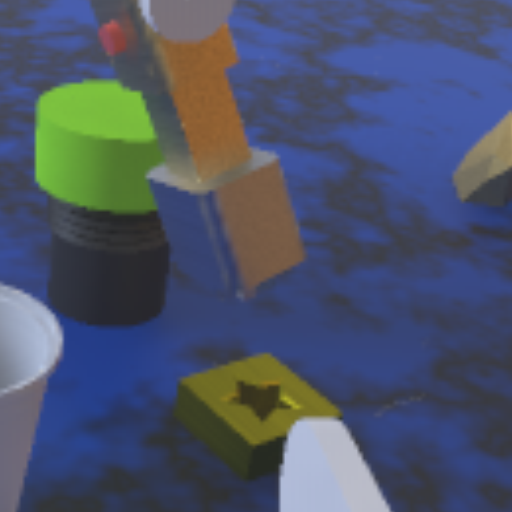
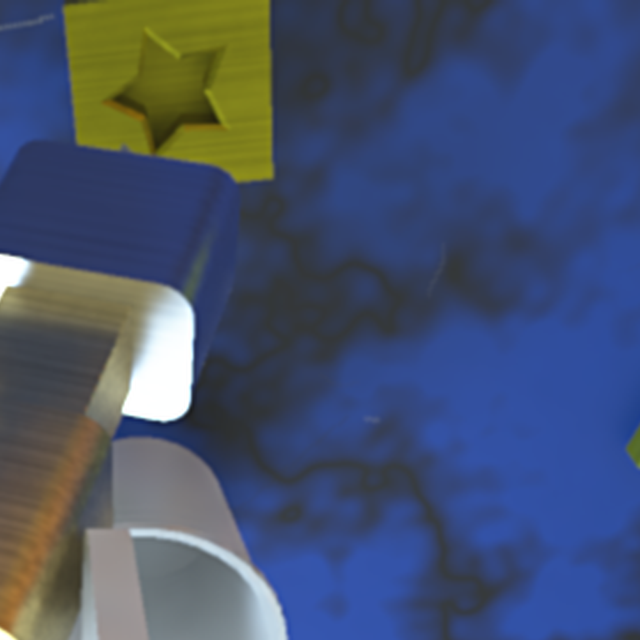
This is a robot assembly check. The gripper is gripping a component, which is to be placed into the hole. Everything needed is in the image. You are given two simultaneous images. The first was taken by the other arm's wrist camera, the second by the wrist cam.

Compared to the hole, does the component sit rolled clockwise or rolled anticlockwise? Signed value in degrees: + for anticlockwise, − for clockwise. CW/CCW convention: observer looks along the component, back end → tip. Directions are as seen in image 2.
-7
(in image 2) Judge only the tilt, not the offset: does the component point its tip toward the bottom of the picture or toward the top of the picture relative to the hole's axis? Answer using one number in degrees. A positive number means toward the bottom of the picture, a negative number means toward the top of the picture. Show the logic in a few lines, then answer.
Tip at (140,189)
50 mm back along its center line: (8,467)
If it were straight, that would be at (143,356)
The difference has a component of 135.3 px toward the bottom of the picture
At about 8.88 px/mm, that's 135.3 / 8.88 = 15.2 mm
Its back end leans asin(15.2 / 50) = 18° that way, so its tip points toward the top of the picture
Final answer: -18
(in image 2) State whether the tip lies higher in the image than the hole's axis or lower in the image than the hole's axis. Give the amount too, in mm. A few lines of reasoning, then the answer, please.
Tip at (140,189), hole at (170,94)
Gap along the axis ≈ 26.5 mm
Pushed straight in, it lands at (139,131)
Its miss has a component of 37.3 px toward the bottom of the picture
Scale that way ≈ 7.14 px/mm
Offset = 37.3 / 7.14 = 5.2 mm
Final answer: lower, 5.2 mm
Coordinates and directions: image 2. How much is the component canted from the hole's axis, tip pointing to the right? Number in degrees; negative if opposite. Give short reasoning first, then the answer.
Tip at (140,189)
50 mm back along its center line: (8,467)
If it were straight, that would be at (143,356)
The difference has a component of 132.8 px to the left
At about 9.91 px/mm, that's 132.8 / 9.91 = 13.4 mm
Its back end leans asin(13.4 / 50) = 16° that way, so its tip points to the right
Final answer: +16
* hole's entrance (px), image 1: (260,396)
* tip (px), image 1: (248,288)
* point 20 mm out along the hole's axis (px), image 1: (274,320)
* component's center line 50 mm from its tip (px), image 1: (178,71)
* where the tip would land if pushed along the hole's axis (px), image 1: (232,390)
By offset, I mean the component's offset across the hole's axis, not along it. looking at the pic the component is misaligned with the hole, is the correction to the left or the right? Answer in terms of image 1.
to the right
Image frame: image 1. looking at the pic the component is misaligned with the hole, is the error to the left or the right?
to the left
